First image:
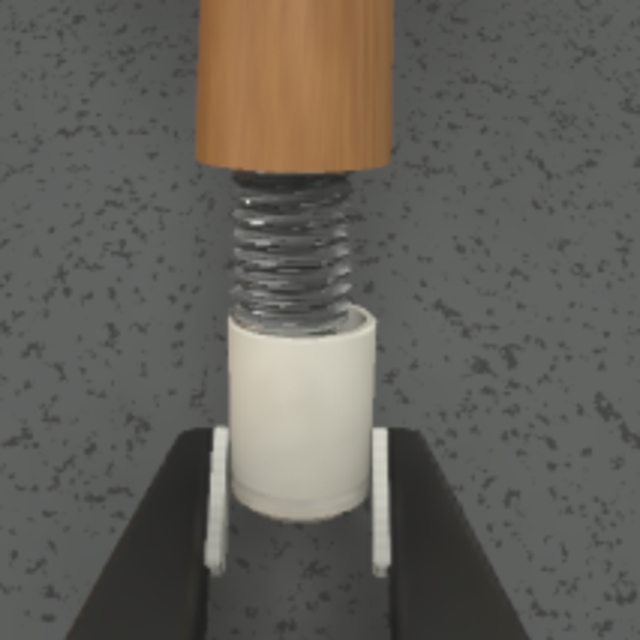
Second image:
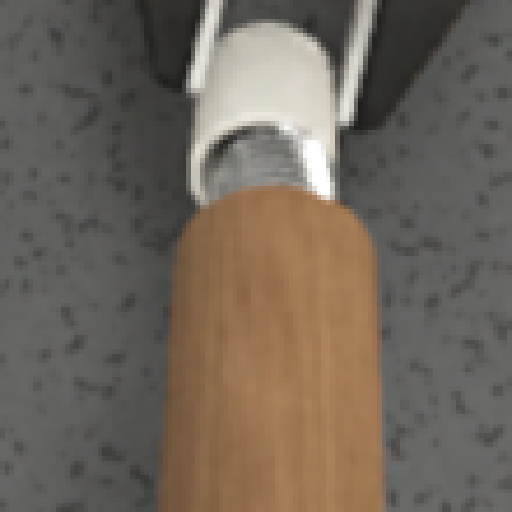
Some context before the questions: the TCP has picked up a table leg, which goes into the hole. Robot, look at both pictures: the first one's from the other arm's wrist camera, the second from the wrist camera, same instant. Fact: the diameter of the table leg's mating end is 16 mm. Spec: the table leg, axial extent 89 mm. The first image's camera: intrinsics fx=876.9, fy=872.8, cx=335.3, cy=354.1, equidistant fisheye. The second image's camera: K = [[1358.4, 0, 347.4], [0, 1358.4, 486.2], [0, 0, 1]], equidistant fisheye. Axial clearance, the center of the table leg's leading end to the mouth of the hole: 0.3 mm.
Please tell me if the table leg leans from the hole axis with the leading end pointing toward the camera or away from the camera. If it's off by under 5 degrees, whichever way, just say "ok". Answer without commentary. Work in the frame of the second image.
ok
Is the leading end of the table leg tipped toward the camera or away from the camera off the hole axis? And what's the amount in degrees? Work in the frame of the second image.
1 degree away
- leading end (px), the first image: [290, 317]
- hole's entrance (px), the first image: [302, 316]
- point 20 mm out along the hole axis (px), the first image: [304, 167]
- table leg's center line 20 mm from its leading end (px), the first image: [292, 166]
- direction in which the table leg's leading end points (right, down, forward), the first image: [-0.03, 0.93, 0.35]
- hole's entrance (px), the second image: [263, 177]
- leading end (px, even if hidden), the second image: [277, 173]
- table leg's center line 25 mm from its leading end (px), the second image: [274, 288]
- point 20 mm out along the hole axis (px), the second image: [259, 270]
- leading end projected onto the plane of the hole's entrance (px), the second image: [277, 172]
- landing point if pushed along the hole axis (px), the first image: [290, 319]
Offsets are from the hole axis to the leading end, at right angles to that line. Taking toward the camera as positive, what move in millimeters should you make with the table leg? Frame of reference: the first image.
-1.2 mm
